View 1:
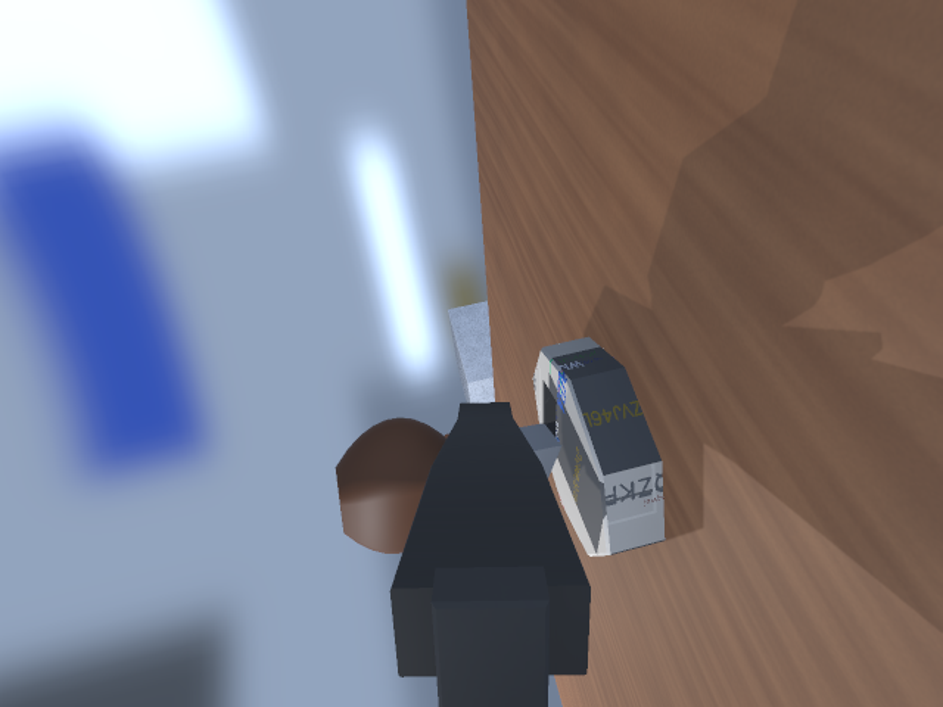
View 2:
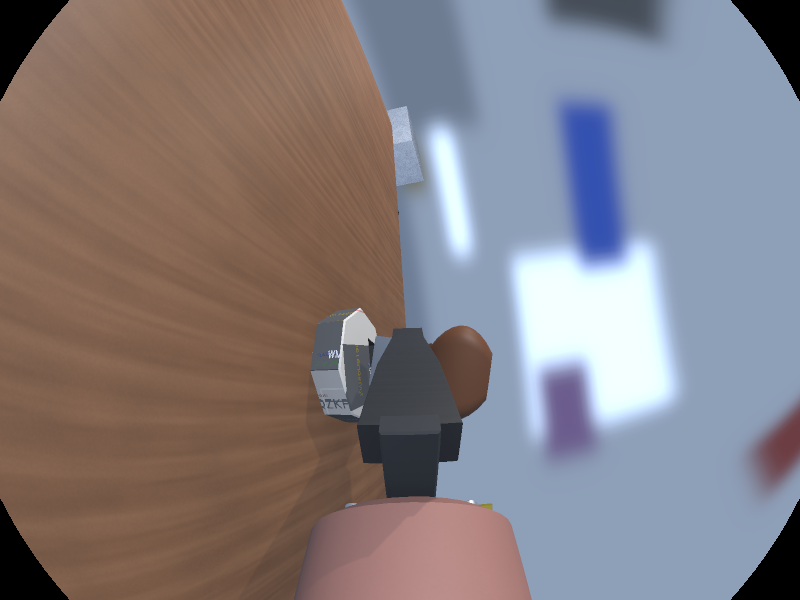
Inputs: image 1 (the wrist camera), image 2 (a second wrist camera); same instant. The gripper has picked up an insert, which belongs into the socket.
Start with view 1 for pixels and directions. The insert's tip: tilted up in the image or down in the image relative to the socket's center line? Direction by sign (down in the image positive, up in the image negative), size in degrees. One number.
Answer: 2
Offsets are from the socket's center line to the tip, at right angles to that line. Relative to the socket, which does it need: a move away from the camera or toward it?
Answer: away
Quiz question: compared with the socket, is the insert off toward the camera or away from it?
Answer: Toward it
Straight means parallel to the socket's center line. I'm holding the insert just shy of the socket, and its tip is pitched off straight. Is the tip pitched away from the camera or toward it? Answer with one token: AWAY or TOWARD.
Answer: AWAY
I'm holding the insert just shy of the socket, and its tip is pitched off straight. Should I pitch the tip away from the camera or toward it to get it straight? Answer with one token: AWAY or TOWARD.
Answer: TOWARD
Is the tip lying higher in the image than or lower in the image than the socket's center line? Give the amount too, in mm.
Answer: 14 mm lower
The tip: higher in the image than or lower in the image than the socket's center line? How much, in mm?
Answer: 14 mm lower
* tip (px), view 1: (544,458)
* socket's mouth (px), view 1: (549,417)
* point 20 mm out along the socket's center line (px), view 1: (499,429)
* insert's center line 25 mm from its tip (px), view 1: (480,471)
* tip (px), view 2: (375,360)
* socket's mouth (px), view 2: (373,363)
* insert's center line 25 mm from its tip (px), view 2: (412,366)
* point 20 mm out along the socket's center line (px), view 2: (400,361)
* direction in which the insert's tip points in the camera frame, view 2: [-0.93, -0.07, 0.35]
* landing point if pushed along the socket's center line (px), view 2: (365,361)
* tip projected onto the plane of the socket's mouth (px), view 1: (562,453)
